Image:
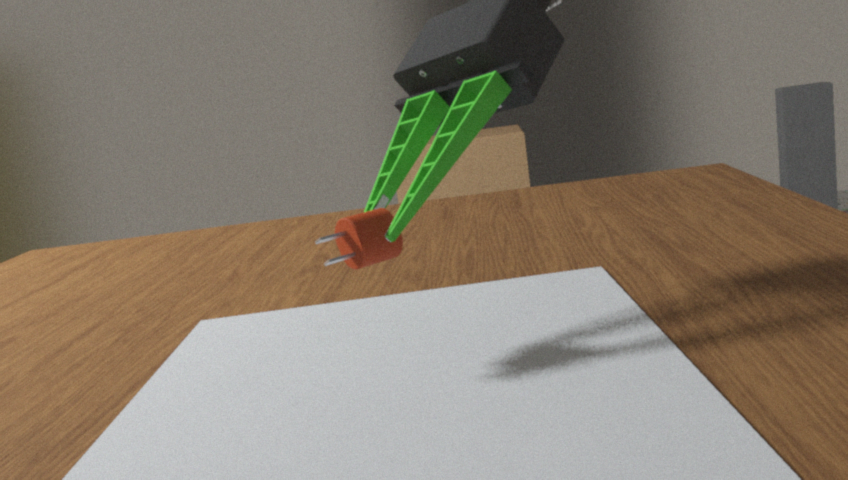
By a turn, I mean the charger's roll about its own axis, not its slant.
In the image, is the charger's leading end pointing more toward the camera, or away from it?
Toward
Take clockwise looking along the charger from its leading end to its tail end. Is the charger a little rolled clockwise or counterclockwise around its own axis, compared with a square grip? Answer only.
Counterclockwise
